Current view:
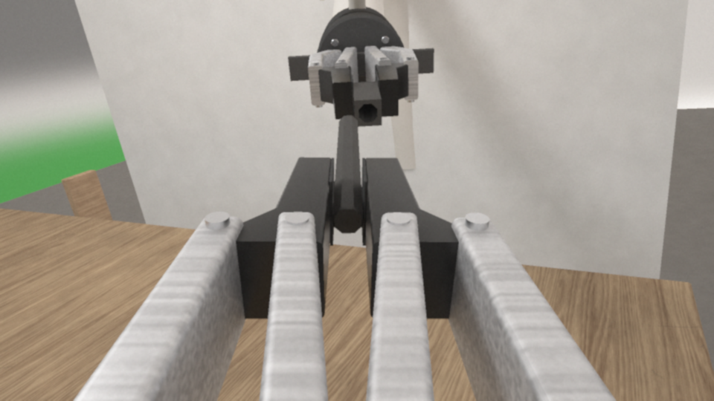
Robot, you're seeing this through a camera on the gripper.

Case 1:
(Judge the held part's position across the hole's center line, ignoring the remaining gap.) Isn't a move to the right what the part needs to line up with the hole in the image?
Yes
